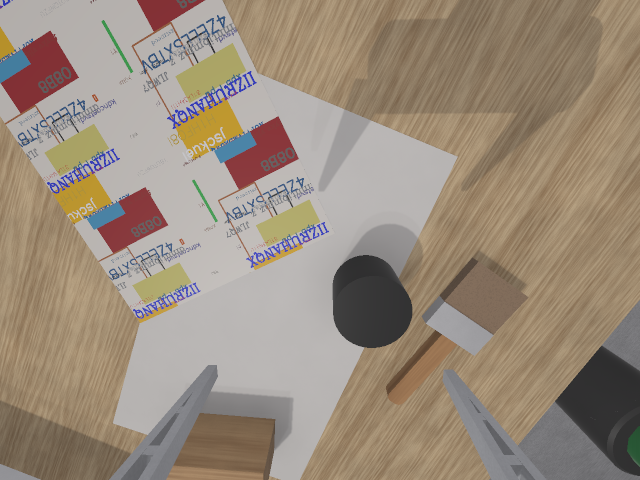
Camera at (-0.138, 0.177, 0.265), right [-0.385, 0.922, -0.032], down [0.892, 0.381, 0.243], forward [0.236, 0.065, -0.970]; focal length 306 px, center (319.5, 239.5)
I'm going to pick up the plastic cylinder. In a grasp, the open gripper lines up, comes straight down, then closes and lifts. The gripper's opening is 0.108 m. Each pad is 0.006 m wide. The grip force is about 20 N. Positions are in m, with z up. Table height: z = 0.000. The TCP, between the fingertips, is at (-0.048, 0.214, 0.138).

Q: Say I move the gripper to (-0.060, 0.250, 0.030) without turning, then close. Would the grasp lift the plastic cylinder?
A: Yes.
